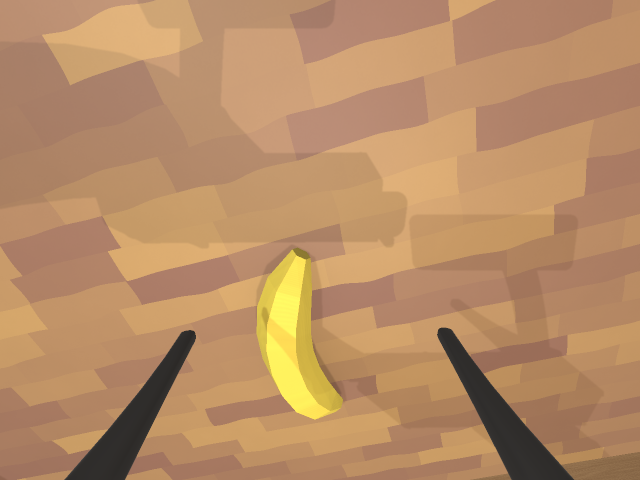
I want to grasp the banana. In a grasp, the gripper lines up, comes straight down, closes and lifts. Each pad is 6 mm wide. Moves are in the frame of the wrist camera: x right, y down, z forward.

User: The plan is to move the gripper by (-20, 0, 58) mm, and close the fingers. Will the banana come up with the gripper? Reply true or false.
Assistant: true

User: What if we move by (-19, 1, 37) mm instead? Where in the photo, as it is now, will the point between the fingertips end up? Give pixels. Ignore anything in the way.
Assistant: (280, 312)

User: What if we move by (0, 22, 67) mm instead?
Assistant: (318, 335)
